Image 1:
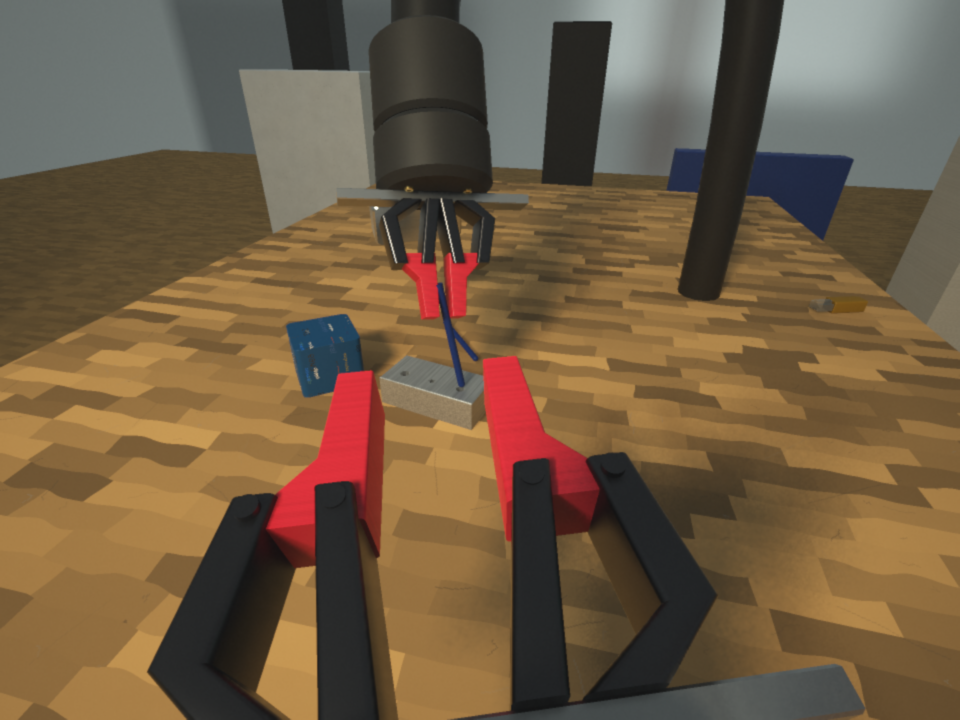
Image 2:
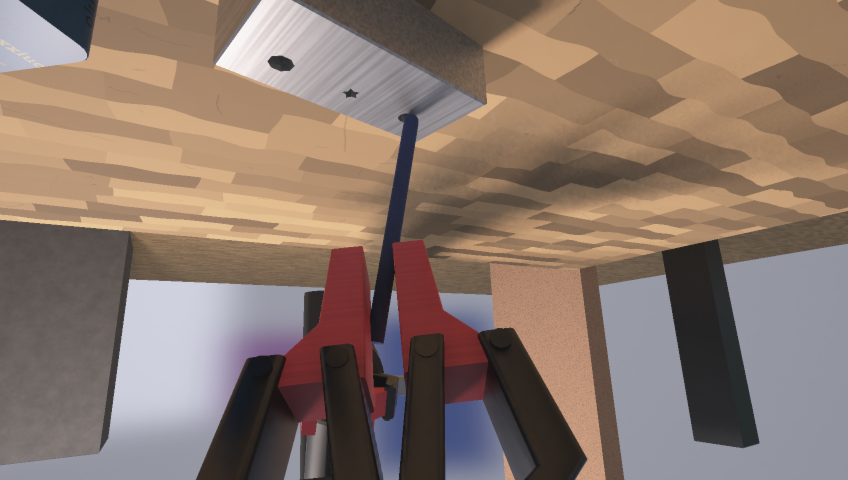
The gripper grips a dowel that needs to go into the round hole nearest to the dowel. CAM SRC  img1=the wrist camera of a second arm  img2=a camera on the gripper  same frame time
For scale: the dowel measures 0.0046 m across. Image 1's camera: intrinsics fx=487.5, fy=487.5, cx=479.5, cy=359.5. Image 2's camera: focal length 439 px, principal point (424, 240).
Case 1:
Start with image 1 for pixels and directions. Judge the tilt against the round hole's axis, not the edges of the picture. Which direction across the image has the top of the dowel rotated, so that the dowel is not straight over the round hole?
Left
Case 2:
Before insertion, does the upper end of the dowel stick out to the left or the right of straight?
left
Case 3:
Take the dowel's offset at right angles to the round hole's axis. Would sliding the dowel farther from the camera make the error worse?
Yes
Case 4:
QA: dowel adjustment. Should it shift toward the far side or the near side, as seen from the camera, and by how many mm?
Near side, 2.1 mm
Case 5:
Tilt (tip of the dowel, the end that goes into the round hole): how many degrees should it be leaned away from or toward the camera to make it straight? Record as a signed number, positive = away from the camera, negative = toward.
4.4°
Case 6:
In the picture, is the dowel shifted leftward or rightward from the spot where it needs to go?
It's shifted rightward.
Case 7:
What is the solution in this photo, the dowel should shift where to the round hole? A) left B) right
A
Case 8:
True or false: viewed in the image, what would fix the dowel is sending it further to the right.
False
